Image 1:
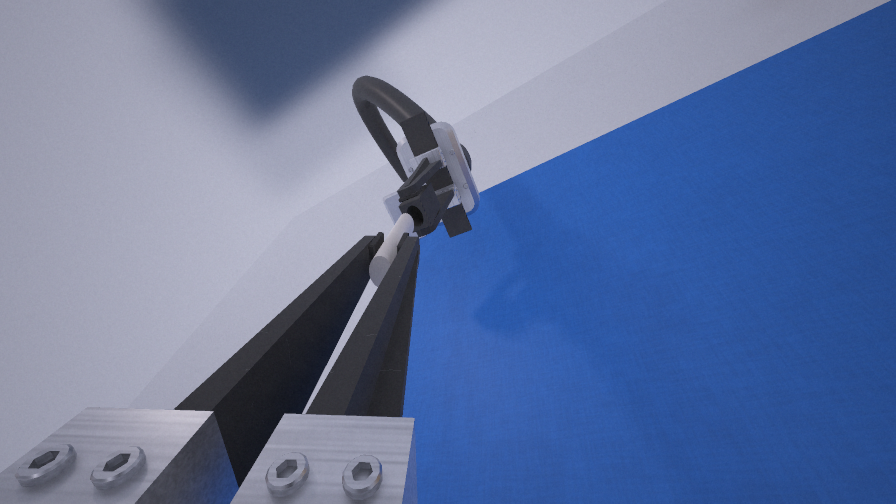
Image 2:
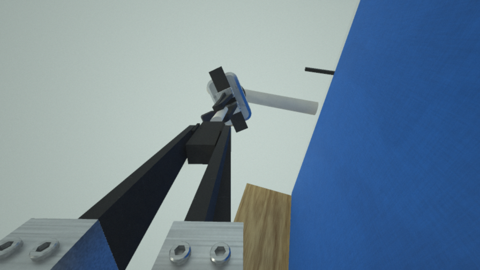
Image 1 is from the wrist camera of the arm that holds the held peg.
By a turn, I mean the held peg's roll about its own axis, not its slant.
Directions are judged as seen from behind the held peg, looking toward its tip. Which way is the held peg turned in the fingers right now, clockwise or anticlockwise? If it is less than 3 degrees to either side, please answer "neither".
neither

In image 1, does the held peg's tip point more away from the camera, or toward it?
away
